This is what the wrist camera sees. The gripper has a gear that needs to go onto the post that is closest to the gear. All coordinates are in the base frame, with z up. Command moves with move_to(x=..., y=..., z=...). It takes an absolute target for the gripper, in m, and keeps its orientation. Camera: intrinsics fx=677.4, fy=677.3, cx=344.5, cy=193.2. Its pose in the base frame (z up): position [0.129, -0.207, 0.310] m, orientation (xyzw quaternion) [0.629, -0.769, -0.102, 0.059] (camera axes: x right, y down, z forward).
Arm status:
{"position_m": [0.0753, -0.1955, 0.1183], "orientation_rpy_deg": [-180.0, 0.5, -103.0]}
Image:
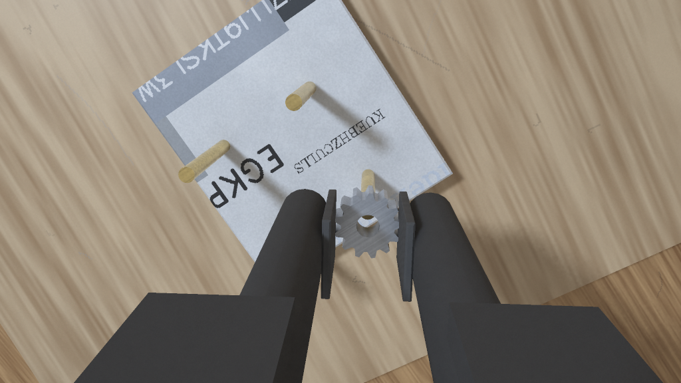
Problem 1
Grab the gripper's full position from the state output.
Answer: [0.0753, -0.1955, 0.1183]

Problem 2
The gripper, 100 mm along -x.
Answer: move_to(x=-0.0247, y=-0.1955, z=0.1183)

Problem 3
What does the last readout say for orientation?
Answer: [-180.0, 0.5, -103.0]
